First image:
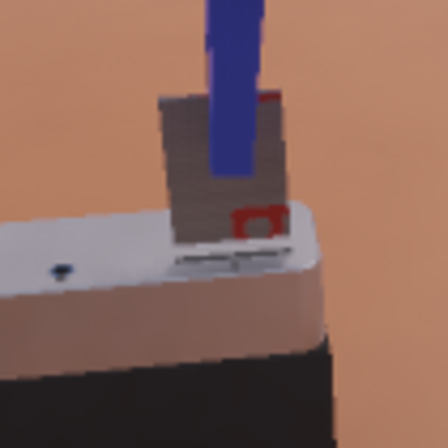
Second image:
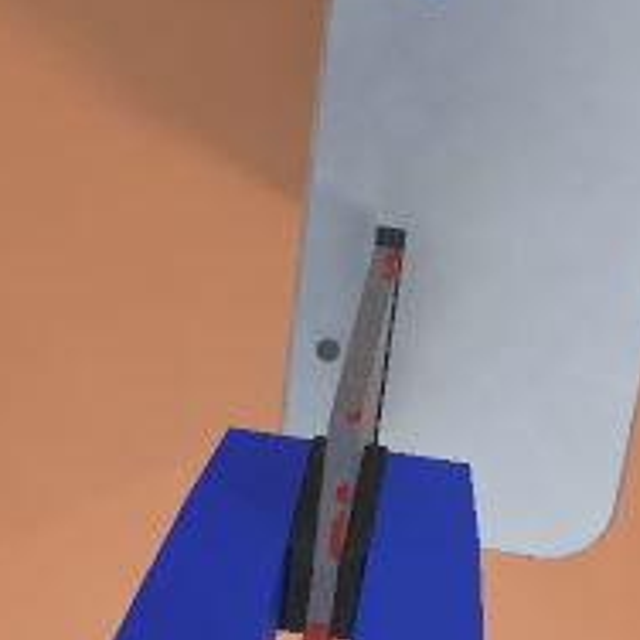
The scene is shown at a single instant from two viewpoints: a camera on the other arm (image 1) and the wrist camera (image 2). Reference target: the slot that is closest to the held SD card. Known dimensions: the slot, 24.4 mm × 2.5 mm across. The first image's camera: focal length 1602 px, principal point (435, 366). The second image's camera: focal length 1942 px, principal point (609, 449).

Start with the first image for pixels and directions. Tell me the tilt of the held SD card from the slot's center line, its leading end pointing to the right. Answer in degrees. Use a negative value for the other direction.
0
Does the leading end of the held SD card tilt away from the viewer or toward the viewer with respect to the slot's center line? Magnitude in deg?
0 deg
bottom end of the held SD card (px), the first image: (232, 239)
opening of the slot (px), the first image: (233, 255)
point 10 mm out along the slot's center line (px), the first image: (230, 212)
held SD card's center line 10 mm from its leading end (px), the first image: (228, 195)
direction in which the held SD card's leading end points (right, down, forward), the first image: [0.01, 0.84, 0.54]
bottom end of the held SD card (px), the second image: (370, 375)
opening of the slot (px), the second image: (374, 357)
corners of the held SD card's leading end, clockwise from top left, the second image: (375, 244), (400, 248), (365, 498), (341, 495)
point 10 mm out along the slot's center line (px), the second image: (362, 407)
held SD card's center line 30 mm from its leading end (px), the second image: (328, 553)
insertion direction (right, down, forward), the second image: [-0.01, -0.46, 0.89]
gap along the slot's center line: 4 mm
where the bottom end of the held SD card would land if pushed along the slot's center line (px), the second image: (374, 357)
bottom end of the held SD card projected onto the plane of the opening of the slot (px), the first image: (233, 255)
